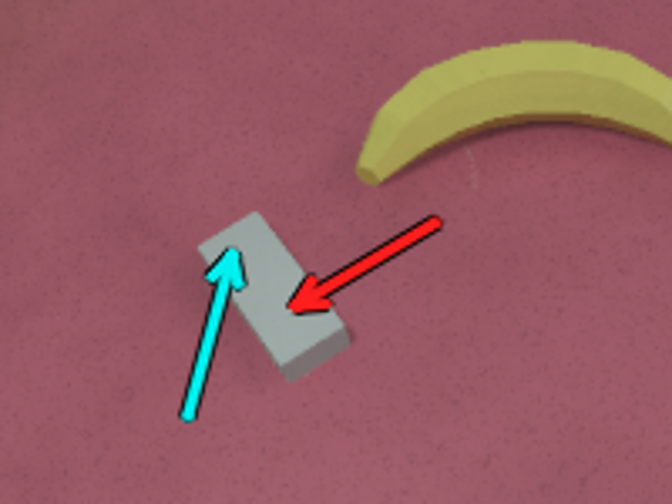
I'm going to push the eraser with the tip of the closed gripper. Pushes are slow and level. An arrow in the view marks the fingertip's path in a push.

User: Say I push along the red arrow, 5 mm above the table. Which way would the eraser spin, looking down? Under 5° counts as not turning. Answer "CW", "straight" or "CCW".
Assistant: CW
